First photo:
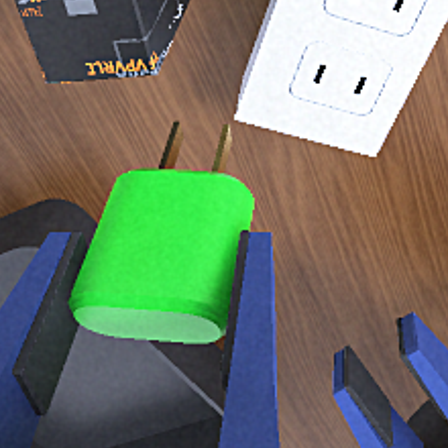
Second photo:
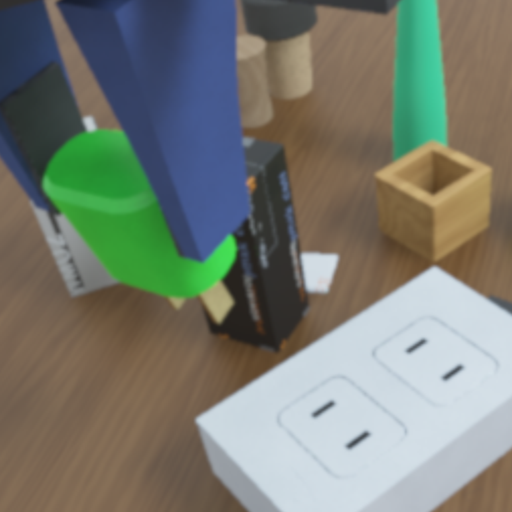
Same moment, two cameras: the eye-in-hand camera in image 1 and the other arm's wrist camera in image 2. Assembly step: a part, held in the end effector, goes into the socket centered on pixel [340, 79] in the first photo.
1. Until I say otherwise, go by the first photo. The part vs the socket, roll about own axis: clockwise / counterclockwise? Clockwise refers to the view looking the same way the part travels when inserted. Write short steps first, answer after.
Across its leading end, its midline runs from (176, 127) to (231, 130)
Matched to the socket, that would run from (176, 122) to (230, 136)
So it's rolled about 20° counterclockwise
Answer: Counterclockwise
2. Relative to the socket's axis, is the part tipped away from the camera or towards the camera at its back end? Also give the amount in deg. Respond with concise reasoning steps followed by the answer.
Leading end at (203, 129)
30 mm back along its center line: (170, 246)
If it were straight, that would be at (176, 227)
The difference has a component of 22.8 px away from the camera
At about 3.26 px/mm, that's 22.8 / 3.26 = 7.0 mm
Its back end leans asin(7.0 / 30) = 13° that way, so its leading end points towards the camera
Answer: Away, 13 degrees
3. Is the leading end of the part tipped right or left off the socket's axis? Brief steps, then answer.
Leading end at (203, 129)
30 mm back along its center line: (170, 246)
If it were straight, that would be at (176, 227)
The difference has a component of 7.4 px left
At about 4.8 px/mm, that's 7.4 / 4.8 = 1.5 mm
Its back end leans asin(1.5 / 30) = 3° that way, so its leading end points right
Answer: Right
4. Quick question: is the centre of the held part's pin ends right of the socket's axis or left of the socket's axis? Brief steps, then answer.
Leading end at (203, 129), socket at (340, 79)
Gap along the axis ≈ 22.4 mm
Pushed straight in, it lands at (217, 77)
Its miss has a component of 121.7 px left
Scale that way ≈ 3.42 px/mm
Offset = 121.7 / 3.42 = 35.6 mm
Answer: Left
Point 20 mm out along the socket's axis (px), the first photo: (342, 125)
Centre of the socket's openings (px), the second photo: (340, 424)
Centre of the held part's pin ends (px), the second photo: (203, 306)
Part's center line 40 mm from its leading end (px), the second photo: (120, 183)
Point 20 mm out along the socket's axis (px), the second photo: (332, 365)
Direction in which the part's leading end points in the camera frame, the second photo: [0.30, 0.55, 0.78]
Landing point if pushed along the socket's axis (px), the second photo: (222, 371)
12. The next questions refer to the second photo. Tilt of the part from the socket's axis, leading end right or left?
Right
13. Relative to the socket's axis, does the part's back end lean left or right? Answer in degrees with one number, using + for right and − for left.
-12
